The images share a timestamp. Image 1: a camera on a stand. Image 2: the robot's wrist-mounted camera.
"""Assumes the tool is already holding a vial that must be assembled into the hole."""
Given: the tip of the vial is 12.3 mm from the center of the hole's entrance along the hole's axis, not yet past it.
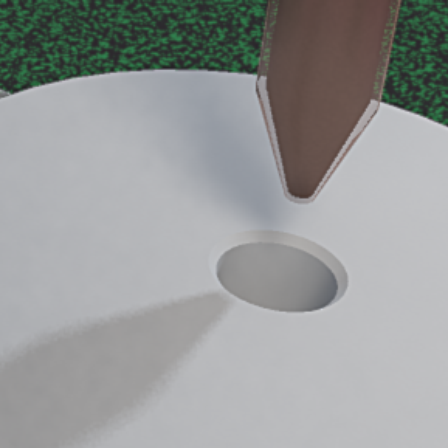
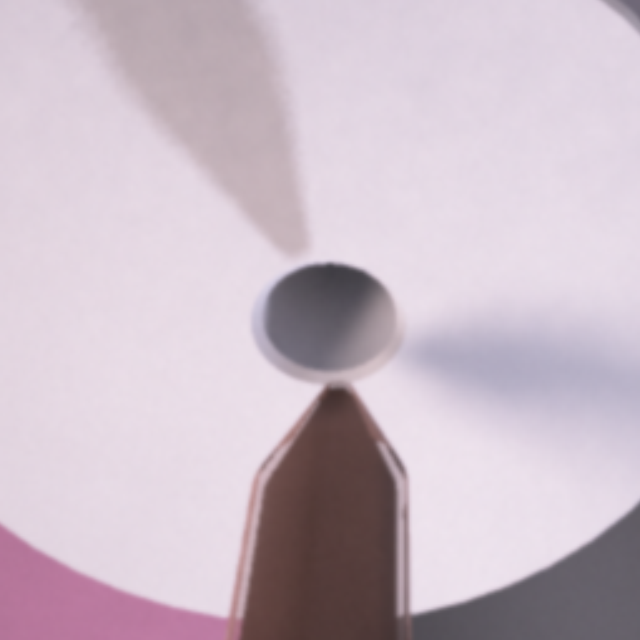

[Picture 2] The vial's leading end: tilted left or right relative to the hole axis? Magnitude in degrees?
3.7° left
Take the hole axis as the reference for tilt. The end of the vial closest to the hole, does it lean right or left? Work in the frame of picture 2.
It leans left.
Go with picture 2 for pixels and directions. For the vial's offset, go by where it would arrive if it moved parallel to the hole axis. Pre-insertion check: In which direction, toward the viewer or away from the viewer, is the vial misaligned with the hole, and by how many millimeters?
Away from the viewer, 3 mm
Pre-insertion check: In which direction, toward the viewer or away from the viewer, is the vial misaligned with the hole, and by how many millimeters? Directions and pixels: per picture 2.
Away from the viewer, 3 mm
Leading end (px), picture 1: (299, 196)
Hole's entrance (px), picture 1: (278, 270)
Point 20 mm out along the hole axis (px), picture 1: (300, 167)
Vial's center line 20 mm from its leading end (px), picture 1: (319, 85)
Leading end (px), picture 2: (338, 394)
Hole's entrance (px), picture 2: (329, 324)
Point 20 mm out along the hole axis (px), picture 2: (310, 415)
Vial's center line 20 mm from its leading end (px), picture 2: (330, 502)
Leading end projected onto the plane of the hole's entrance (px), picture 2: (347, 340)
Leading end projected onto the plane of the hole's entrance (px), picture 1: (286, 257)
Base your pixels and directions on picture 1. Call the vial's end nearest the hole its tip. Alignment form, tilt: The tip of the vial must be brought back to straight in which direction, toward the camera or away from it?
The tip must be brought back 3.1° away from the camera.
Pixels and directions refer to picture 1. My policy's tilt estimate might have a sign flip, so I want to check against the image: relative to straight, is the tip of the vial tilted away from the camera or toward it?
The tip is tilted toward the camera.
